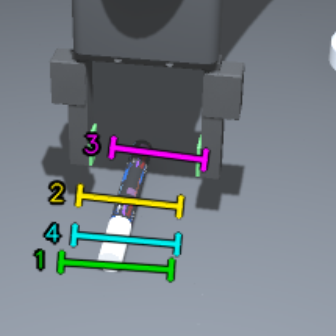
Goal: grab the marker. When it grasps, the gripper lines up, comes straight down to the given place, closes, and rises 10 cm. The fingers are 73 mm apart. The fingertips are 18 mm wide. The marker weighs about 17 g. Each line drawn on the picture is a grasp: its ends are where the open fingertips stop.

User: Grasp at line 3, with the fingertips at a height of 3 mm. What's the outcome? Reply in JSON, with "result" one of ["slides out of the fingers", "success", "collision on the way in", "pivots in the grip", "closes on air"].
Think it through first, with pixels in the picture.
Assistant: Open fingertips: [112, 147] and [204, 159]
Way in: clear.
The fingers overlap it by 13 mm from their tips.
Width at the pads: 15 mm
Once gripped, the pads press on it head-on.
Weight: about 17 g
Center of mass: [127, 201], 69 mm horizontally from the middle of where it's gripped
The pads can hold that.
Answer: {"result": "success"}
